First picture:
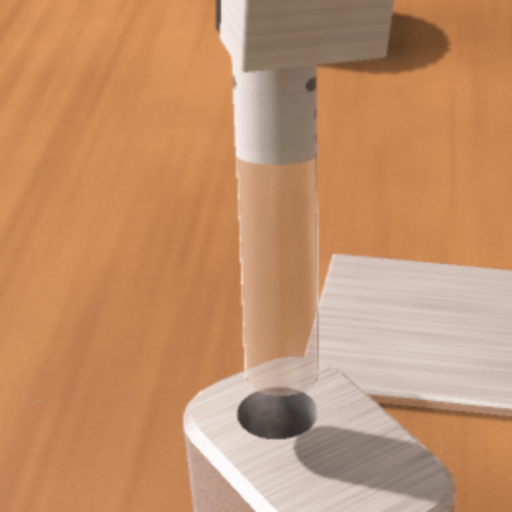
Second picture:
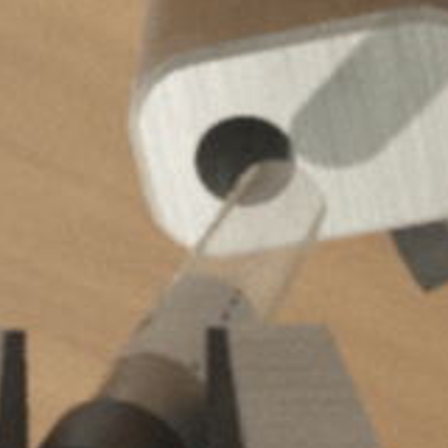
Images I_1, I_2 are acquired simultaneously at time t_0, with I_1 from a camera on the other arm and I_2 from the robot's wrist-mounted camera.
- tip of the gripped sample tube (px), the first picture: (282, 381)
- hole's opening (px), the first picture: (277, 412)
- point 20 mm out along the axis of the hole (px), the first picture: (271, 290)
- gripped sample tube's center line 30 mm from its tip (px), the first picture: (276, 148)
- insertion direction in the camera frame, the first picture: [-0.03, 0.72, 0.69]
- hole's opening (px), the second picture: (244, 161)
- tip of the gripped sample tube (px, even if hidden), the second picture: (281, 201)
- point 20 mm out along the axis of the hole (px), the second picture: (245, 255)
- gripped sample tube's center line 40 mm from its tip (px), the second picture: (171, 386)
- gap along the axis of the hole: 8.3 mm
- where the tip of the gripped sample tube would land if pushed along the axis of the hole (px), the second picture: (279, 165)
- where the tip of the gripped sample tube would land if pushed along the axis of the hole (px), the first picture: (284, 430)
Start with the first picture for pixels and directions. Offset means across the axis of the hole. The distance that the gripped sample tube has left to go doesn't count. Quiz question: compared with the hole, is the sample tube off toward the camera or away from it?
Toward it
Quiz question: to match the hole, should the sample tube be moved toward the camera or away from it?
Away from it
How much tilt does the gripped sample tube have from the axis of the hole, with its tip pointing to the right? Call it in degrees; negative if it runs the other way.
-1
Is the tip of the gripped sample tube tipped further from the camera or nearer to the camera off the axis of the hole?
nearer
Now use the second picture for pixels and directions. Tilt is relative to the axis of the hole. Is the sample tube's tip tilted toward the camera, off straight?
No.
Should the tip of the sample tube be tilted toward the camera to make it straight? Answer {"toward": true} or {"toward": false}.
{"toward": true}
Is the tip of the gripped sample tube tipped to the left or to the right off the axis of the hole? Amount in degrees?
right, 14 deg
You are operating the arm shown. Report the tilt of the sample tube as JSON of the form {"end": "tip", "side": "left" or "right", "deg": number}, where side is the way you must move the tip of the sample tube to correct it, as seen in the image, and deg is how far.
{"end": "tip", "side": "left", "deg": 14}
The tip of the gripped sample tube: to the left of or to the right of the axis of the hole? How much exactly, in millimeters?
right, 3.7 mm
